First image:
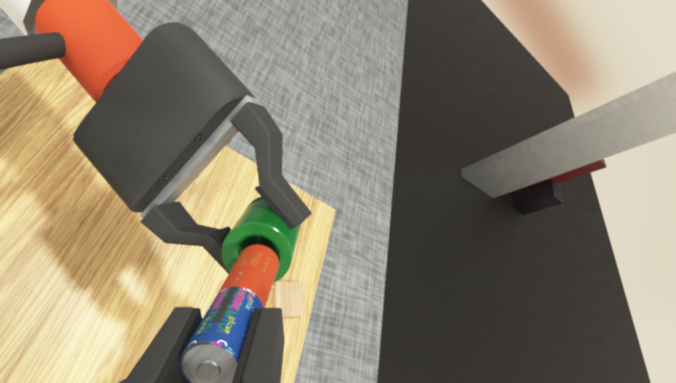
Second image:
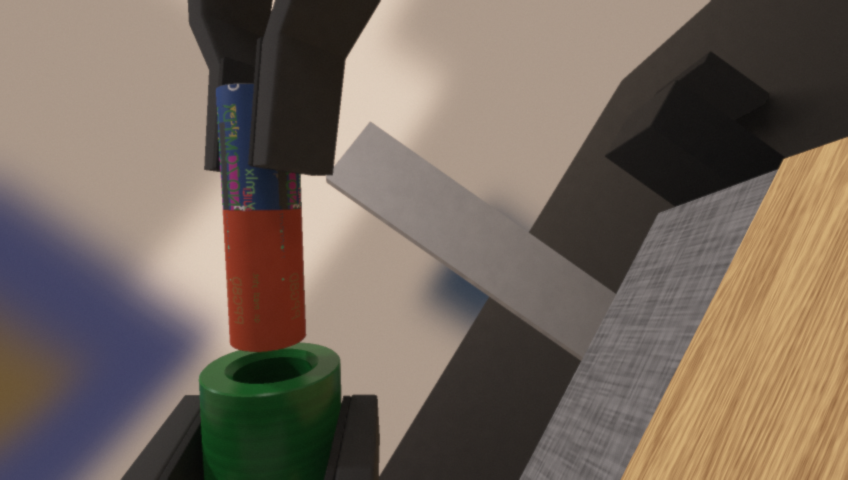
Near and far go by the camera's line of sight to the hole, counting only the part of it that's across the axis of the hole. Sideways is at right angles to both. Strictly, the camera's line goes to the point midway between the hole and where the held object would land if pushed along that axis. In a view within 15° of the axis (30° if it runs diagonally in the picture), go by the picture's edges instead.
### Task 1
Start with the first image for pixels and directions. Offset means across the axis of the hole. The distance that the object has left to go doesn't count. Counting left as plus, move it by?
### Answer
3 mm
